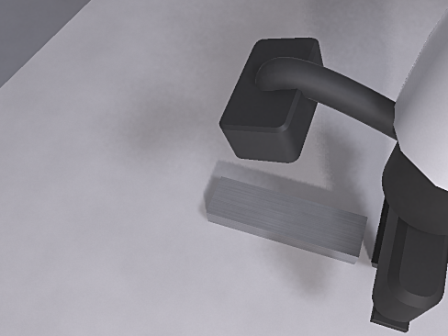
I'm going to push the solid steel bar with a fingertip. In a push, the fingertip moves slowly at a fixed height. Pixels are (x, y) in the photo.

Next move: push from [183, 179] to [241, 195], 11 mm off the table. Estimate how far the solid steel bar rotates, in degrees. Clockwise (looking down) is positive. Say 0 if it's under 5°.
0
